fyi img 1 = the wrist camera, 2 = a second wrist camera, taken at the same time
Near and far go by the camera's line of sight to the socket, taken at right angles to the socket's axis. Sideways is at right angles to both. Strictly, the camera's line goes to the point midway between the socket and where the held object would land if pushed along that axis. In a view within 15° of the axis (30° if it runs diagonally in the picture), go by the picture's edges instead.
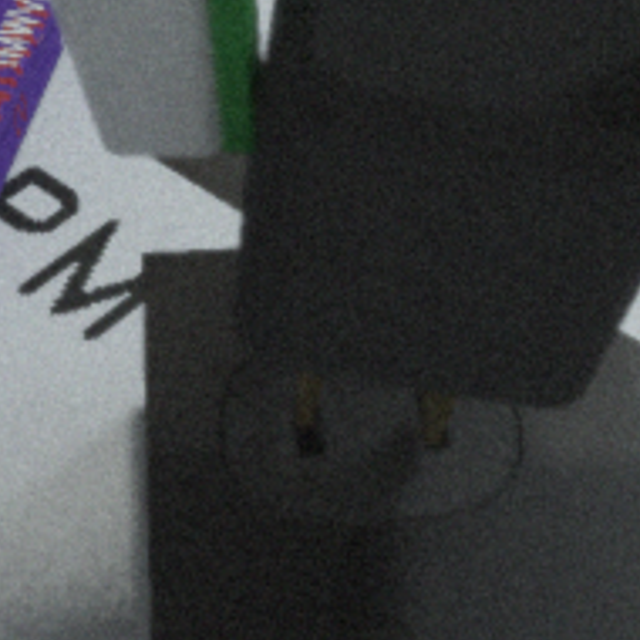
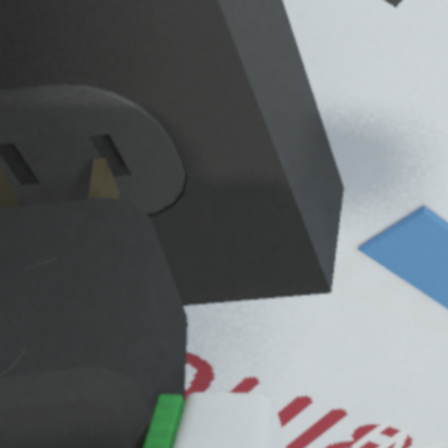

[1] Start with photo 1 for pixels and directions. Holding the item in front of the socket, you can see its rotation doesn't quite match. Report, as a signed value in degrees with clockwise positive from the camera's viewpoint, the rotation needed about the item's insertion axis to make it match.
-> -7 degrees
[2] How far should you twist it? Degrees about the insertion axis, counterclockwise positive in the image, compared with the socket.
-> +7
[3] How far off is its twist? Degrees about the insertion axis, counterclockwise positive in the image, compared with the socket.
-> -7
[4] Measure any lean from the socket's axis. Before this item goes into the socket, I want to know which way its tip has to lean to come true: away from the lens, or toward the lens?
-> Away from the lens
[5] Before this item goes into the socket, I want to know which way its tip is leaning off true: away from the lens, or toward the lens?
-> Toward the lens
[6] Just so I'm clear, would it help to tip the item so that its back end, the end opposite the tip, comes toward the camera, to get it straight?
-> Yes
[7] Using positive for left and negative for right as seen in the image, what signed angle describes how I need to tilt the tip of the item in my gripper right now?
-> -9°
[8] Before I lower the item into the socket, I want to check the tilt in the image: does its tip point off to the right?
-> No
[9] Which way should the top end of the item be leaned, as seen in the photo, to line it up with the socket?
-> Left
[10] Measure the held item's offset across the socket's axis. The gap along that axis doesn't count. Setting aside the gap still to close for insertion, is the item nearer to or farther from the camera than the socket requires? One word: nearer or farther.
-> nearer
